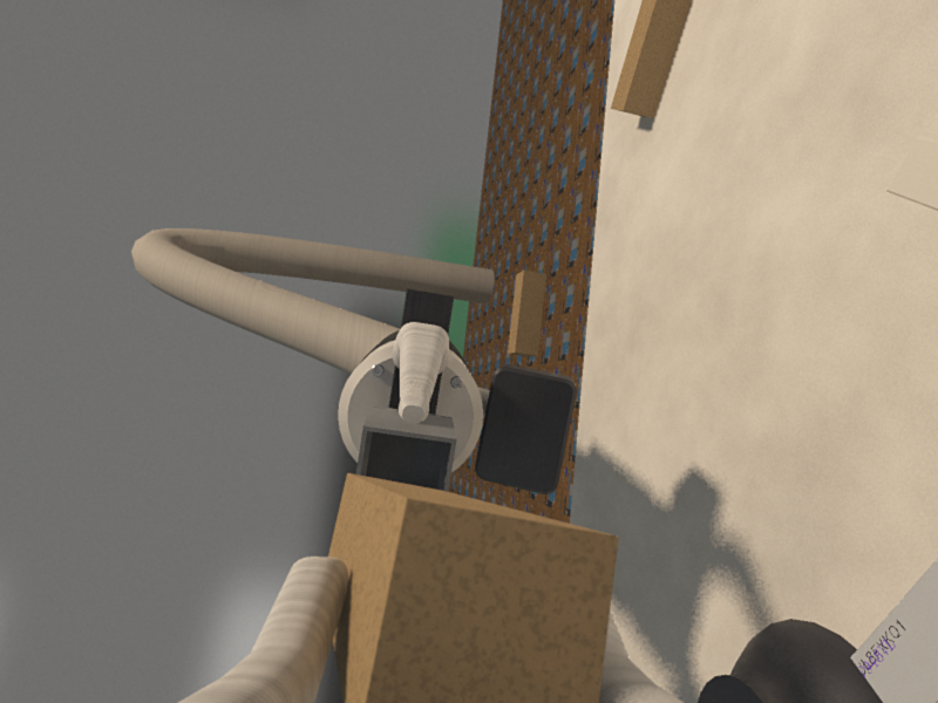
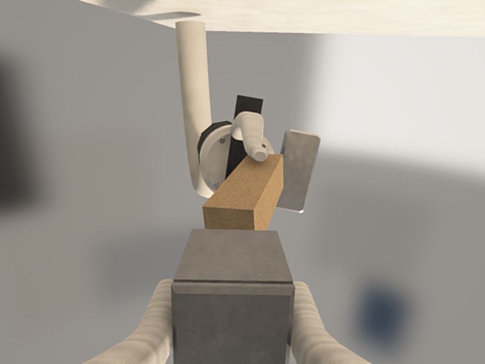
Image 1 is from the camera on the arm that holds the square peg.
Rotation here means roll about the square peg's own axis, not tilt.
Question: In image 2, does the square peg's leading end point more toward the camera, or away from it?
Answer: toward
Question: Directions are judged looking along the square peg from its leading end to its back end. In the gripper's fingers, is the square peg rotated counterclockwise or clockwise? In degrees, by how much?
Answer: counterclockwise, 9°
